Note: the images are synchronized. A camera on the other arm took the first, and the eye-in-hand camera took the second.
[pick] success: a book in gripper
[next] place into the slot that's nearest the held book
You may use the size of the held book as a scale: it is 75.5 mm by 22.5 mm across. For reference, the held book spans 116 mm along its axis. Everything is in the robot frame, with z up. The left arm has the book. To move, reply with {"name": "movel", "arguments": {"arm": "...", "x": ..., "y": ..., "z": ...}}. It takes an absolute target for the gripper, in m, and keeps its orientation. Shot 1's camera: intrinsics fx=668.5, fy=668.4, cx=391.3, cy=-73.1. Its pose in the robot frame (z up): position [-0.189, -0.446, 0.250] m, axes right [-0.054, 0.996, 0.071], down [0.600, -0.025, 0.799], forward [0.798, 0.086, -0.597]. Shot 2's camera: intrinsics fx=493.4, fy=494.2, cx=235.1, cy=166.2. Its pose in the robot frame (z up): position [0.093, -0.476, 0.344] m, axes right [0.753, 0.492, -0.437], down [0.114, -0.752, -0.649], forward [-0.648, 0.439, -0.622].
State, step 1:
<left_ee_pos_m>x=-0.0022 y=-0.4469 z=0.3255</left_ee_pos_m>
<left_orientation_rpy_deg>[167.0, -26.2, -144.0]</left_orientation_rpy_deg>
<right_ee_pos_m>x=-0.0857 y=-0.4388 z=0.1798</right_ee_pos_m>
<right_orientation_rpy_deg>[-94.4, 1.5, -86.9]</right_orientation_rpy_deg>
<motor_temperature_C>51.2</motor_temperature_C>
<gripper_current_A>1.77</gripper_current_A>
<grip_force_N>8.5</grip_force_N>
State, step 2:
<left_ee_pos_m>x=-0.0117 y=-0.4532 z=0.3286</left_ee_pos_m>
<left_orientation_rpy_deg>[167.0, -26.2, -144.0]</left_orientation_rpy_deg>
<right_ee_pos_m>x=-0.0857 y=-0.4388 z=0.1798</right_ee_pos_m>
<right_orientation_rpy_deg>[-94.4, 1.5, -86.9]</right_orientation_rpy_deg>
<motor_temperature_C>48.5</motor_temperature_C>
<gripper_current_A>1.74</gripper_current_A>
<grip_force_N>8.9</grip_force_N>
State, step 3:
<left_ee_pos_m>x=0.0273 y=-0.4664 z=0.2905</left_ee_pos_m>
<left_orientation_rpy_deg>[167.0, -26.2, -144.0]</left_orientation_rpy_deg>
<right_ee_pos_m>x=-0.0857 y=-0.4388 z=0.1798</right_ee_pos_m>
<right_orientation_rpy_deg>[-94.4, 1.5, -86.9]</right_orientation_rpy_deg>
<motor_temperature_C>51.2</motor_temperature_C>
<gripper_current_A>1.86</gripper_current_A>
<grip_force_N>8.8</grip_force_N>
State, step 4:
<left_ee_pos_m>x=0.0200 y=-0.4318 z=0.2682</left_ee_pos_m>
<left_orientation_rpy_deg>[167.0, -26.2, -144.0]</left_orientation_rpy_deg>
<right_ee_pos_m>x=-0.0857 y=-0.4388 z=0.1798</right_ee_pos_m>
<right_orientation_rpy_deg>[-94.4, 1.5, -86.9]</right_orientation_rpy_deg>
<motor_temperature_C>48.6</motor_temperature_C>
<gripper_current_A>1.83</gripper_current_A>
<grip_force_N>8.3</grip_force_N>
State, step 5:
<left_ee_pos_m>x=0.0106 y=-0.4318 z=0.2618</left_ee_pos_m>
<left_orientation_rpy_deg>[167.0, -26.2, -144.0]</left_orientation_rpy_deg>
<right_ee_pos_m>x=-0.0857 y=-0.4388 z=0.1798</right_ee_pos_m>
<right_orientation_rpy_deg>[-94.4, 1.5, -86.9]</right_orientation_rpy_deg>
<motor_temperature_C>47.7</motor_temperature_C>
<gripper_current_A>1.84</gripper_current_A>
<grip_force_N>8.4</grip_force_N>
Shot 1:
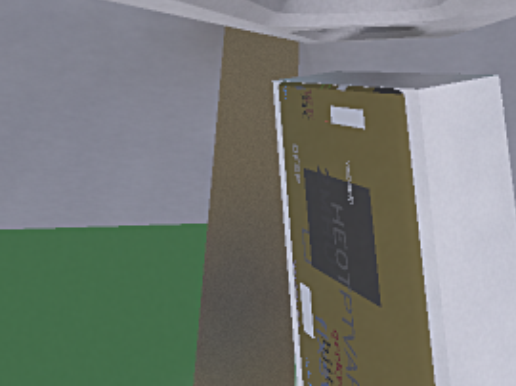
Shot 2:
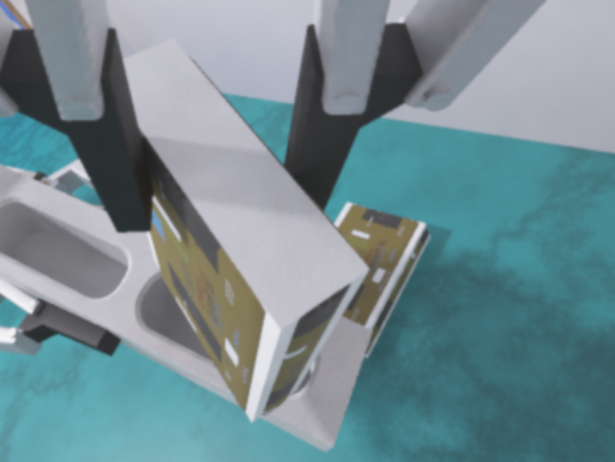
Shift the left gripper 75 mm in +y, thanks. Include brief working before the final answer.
Now at x=0.0106 y=-0.4318 z=0.2618
Move by x=0.0000 y=0.0750 z=0.0000
x: 0.0106 + 0.0000 = 0.0106
y: -0.4318 + 0.0750 = -0.3568
z: 0.2618 + 0.0000 = 0.2618
So: {"name": "movel", "arguments": {"arm": "left", "x": 0.0106, "y": -0.3568, "z": 0.2618}}
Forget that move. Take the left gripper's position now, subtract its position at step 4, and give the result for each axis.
x=-0.0094 y=0.0000 z=-0.0064
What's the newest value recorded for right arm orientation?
[-94.4, 1.5, -86.9]
